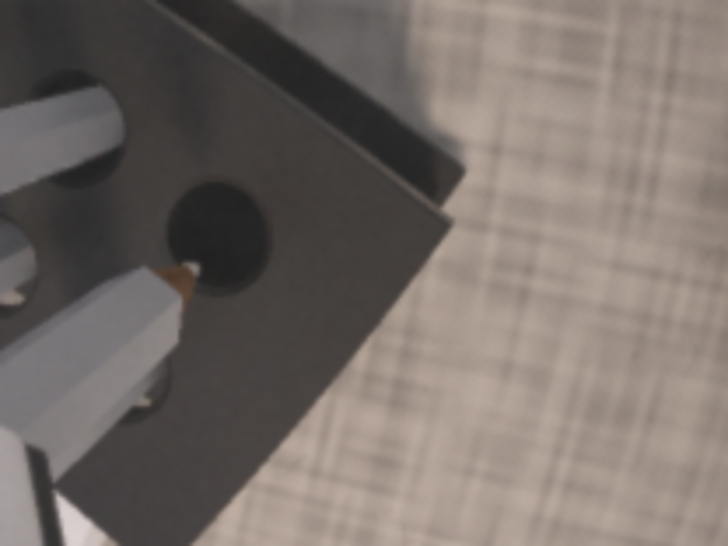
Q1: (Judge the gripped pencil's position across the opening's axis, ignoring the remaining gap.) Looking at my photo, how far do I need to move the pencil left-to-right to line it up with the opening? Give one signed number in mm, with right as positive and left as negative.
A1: -1 mm
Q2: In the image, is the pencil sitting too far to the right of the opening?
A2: Yes
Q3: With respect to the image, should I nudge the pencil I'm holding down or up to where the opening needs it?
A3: up
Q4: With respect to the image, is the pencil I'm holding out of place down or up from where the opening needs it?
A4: down
